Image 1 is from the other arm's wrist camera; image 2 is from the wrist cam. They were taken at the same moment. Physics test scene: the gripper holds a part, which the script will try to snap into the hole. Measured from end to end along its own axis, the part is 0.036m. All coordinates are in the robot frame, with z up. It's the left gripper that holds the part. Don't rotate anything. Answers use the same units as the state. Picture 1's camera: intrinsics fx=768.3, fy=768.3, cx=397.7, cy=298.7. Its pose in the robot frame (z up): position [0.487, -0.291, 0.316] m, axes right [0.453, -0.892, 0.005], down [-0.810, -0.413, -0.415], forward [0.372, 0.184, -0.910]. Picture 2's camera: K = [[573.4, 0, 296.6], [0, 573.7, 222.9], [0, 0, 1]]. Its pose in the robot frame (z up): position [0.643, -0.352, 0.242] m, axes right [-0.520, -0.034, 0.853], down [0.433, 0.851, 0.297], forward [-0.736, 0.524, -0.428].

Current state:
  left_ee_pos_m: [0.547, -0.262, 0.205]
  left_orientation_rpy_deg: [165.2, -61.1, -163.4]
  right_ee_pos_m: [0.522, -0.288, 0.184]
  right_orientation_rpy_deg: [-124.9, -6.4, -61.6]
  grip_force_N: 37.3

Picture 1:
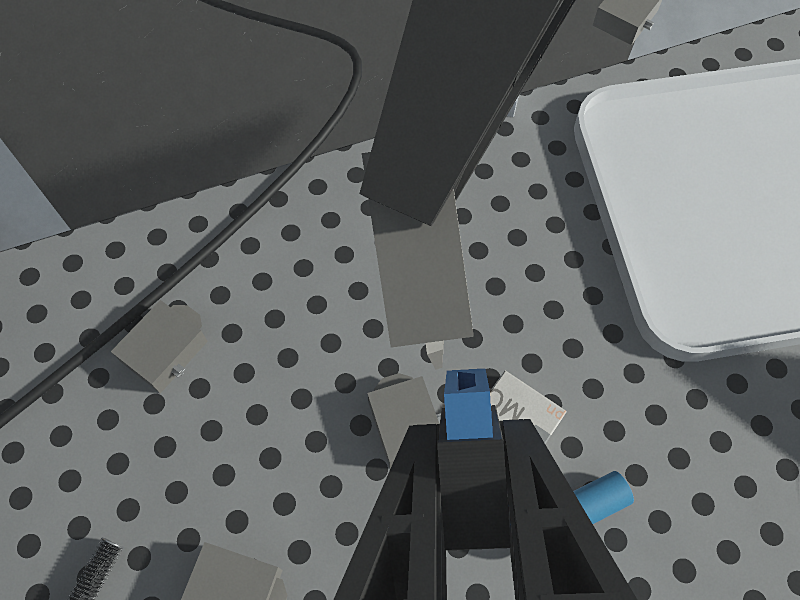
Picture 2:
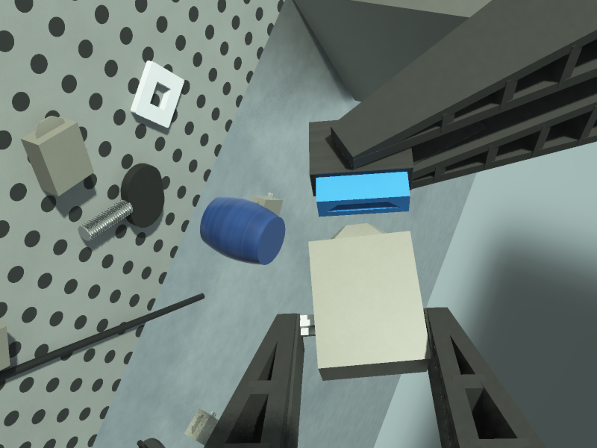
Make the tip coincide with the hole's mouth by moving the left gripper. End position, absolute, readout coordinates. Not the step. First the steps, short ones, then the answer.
Now at [0.547, -0.262, 0.205]
Move by [-0.001, -0.005, 0.001]
x: 0.547 - 0.001 = 0.546
y: -0.262 - 0.005 = -0.267
z: 0.205 + 0.001 = 0.206
Final answer: [0.546, -0.267, 0.206]
